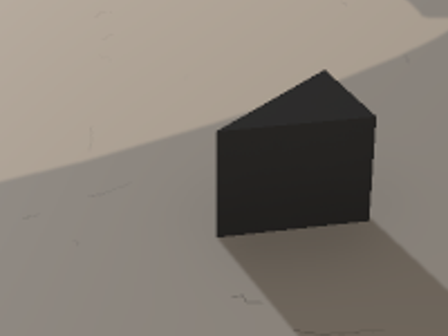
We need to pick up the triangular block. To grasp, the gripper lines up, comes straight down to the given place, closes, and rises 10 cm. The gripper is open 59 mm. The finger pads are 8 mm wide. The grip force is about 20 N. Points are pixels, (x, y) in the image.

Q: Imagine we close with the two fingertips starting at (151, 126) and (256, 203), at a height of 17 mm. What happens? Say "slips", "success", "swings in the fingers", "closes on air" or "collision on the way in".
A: success
